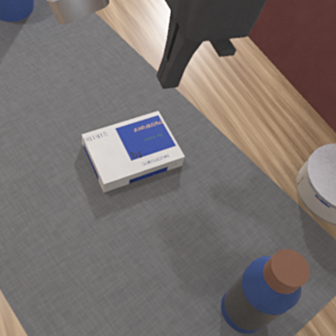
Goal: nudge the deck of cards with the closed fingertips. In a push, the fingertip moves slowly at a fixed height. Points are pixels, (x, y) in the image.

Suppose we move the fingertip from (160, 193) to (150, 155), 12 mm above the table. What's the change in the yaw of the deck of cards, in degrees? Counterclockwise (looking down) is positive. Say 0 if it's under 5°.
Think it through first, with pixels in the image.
In the image, it goes mostly up.
The center of mass is at (132, 150).
The push's line passes right of the center of mass.
Pushing up, right of the center of mass, turns it counterclockwise.
Answer: 15
